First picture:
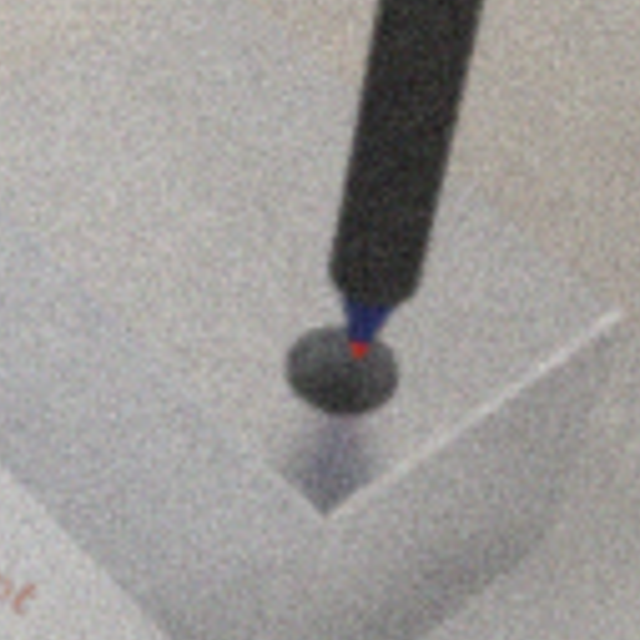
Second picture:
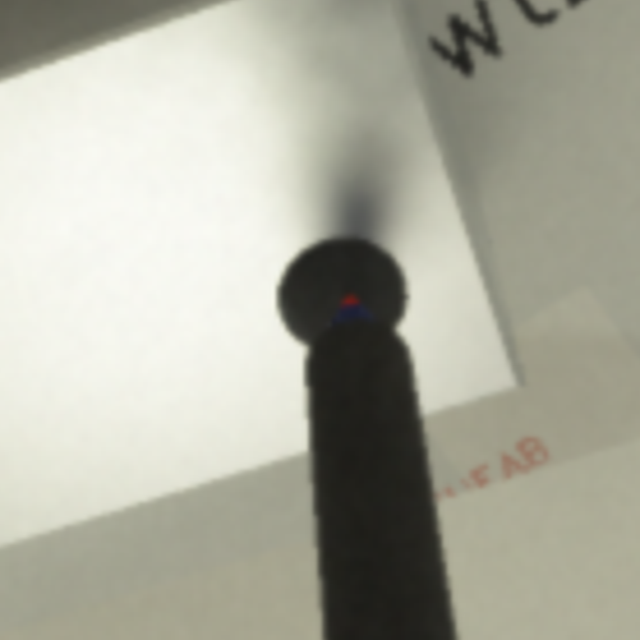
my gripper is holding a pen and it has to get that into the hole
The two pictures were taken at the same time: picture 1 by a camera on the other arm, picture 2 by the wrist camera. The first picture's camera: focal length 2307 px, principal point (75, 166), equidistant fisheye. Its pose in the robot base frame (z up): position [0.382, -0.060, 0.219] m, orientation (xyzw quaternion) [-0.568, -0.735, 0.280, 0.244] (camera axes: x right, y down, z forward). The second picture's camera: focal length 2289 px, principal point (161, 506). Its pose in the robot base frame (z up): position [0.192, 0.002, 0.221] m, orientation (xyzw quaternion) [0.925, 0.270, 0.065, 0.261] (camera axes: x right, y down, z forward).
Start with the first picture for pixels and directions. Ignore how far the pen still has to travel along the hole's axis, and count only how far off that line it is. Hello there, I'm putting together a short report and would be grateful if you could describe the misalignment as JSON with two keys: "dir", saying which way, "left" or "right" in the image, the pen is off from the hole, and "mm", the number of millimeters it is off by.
{"dir": "right", "mm": 1.1}
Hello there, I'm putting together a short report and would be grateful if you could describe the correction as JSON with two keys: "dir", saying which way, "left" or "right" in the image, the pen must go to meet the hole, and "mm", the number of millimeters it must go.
{"dir": "left", "mm": 1.1}
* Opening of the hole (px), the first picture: (342, 370)
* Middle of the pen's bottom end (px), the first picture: (357, 354)
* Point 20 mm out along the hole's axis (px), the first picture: (371, 226)
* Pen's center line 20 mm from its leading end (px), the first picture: (388, 207)
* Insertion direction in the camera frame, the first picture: [-0.04, 0.69, 0.72]
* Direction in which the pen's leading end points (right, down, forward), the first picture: [-0.04, 0.69, 0.72]
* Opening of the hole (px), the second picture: (342, 297)
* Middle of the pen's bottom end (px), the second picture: (350, 301)
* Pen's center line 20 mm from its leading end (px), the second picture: (364, 421)
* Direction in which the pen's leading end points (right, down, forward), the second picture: [0.02, -0.52, 0.86]
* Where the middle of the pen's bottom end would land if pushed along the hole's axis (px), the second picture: (348, 286)
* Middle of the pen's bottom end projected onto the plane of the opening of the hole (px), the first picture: (353, 371)
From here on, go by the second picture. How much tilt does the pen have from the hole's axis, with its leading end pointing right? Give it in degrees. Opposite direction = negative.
0
